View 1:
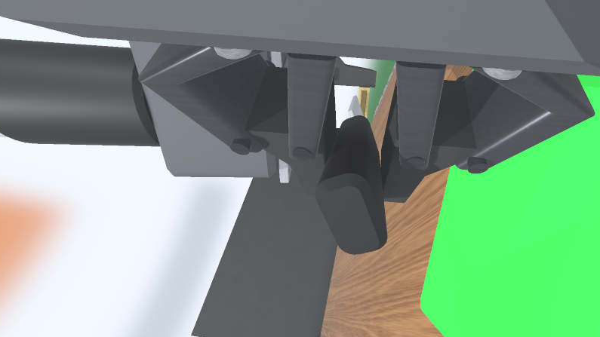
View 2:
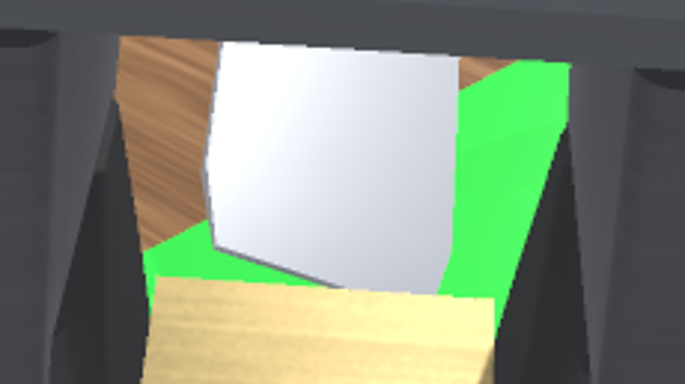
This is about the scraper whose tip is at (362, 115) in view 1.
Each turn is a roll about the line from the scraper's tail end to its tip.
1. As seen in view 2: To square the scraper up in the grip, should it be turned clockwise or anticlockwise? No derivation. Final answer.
anticlockwise

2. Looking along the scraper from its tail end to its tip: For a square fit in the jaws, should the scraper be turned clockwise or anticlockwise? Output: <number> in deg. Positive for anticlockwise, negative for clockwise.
-23

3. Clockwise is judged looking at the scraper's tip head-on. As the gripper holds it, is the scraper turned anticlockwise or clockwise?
clockwise

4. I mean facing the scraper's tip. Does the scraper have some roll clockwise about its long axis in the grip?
yes
